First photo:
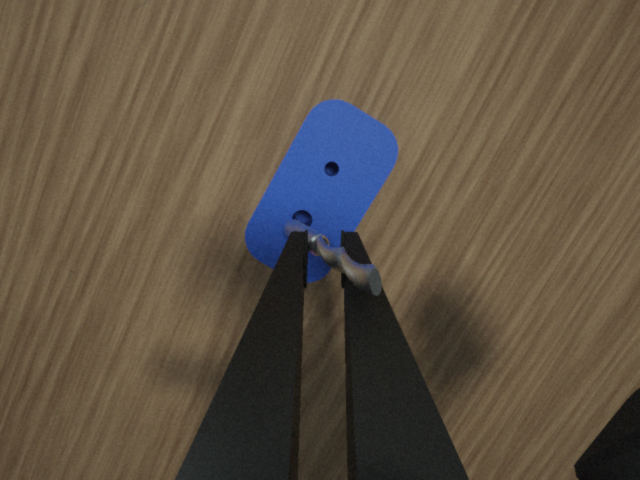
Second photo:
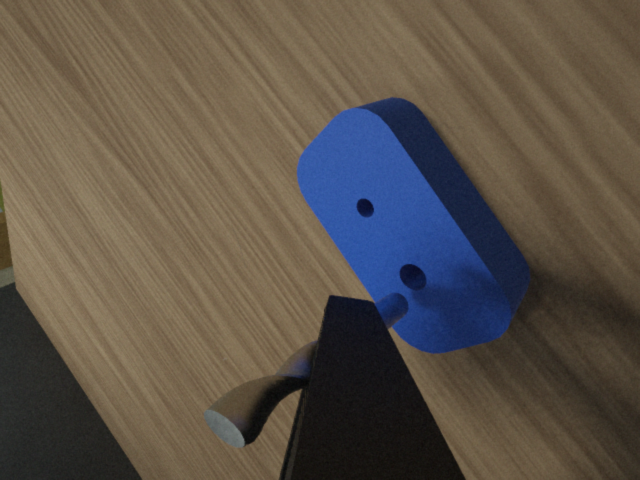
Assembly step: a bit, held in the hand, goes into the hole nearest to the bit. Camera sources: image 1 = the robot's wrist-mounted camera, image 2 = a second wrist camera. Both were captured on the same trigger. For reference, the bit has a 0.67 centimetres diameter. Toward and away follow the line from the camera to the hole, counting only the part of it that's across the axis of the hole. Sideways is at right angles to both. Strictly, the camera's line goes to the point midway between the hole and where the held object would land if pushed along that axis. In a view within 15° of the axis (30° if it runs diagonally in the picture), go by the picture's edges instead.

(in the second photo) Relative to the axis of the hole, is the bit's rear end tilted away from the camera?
no
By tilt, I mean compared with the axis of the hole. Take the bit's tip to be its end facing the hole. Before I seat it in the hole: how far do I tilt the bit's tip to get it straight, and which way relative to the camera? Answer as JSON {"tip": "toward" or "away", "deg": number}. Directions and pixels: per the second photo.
{"tip": "toward", "deg": 21}
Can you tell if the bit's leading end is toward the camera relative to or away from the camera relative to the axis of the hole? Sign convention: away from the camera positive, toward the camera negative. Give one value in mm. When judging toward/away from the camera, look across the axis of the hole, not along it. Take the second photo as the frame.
3
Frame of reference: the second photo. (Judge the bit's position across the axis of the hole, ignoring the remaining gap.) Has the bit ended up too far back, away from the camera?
Yes
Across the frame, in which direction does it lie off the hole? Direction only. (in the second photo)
right
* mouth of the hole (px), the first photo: (302, 220)
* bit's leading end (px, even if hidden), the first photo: (292, 227)
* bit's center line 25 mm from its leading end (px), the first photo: (316, 243)
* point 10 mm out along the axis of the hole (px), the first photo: (300, 225)
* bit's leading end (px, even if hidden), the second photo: (396, 304)
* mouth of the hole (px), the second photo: (412, 277)
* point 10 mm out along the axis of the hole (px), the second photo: (394, 295)
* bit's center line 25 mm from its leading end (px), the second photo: (356, 333)
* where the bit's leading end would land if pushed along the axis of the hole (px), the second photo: (412, 287)
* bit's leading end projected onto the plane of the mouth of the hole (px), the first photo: (294, 223)
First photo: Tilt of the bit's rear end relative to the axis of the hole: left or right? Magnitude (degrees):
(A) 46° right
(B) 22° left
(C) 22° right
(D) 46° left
C
